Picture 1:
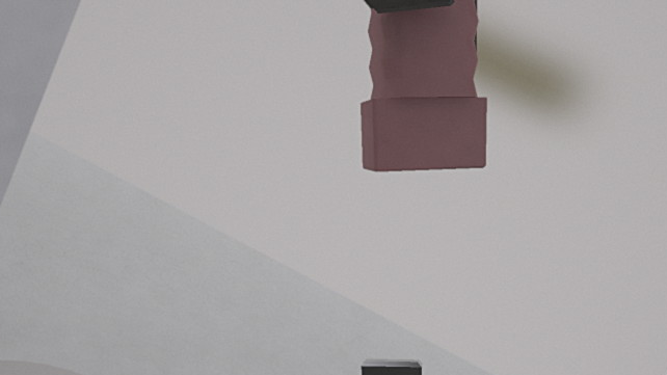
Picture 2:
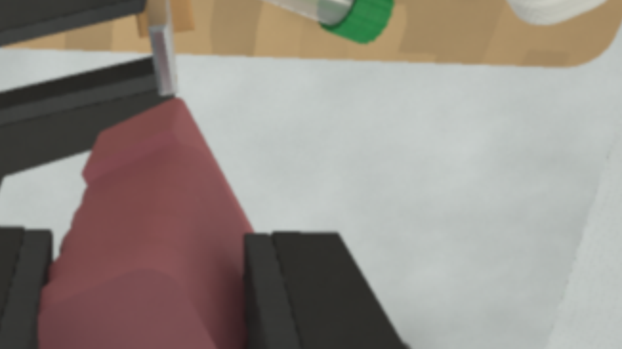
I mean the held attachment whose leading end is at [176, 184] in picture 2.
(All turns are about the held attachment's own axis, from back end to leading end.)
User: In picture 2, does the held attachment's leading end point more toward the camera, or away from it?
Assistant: Away

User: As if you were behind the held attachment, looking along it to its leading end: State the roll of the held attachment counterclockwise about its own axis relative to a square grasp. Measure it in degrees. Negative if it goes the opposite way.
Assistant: 28
